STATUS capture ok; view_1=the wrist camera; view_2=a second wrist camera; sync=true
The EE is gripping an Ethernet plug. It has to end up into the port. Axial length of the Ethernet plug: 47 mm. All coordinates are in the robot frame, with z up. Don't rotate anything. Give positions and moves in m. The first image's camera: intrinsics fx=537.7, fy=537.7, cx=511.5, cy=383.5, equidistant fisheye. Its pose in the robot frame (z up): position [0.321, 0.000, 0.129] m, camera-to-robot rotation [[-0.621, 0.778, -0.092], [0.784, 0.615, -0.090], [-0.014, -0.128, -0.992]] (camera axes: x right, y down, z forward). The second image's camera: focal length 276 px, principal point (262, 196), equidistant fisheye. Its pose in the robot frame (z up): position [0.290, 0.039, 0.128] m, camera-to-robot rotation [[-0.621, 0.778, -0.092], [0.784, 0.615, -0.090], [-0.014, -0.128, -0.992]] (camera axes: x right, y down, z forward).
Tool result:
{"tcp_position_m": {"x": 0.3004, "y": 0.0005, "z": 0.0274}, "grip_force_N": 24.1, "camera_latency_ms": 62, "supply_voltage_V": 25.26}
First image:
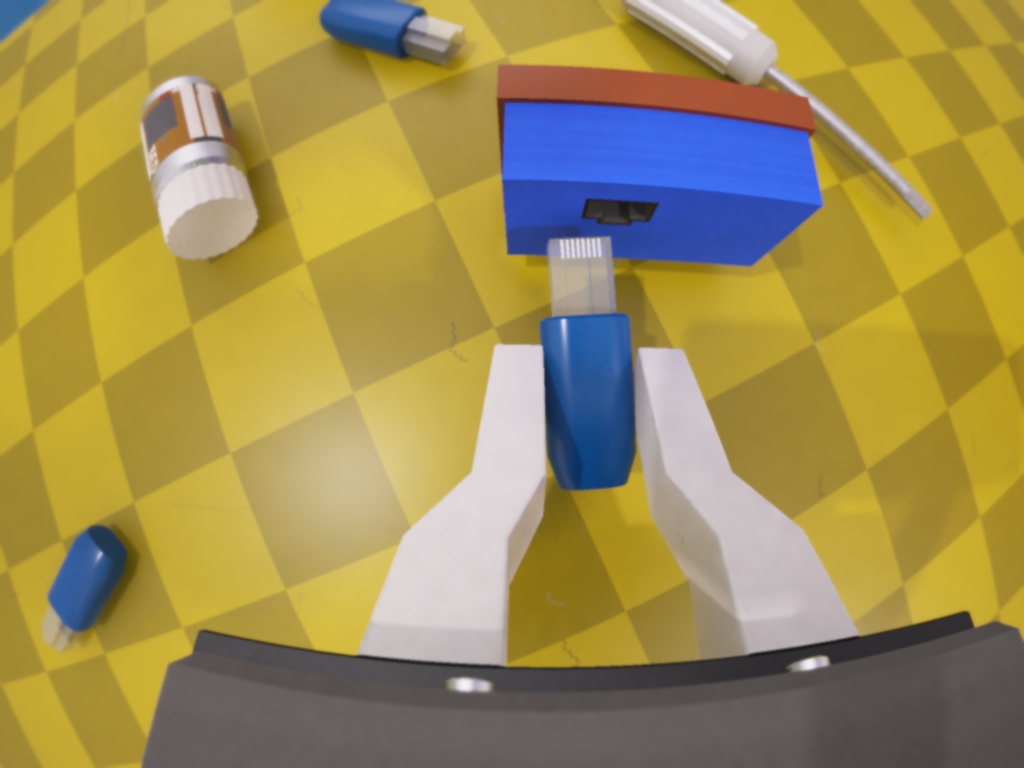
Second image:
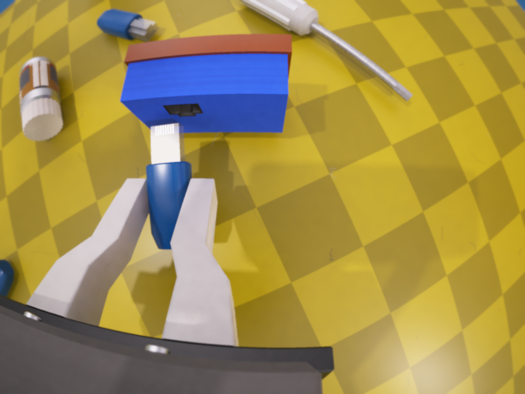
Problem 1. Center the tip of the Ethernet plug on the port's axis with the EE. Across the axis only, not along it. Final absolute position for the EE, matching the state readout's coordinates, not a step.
{"x": 0.2959, "y": 0.0065, "z": 0.0321}
